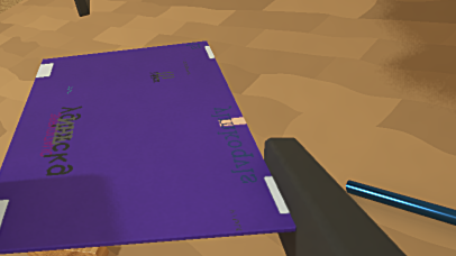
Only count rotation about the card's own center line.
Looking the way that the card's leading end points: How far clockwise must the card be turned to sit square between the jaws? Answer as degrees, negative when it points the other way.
6.7
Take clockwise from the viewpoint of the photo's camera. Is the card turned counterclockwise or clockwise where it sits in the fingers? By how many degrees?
Counterclockwise, 6.7°
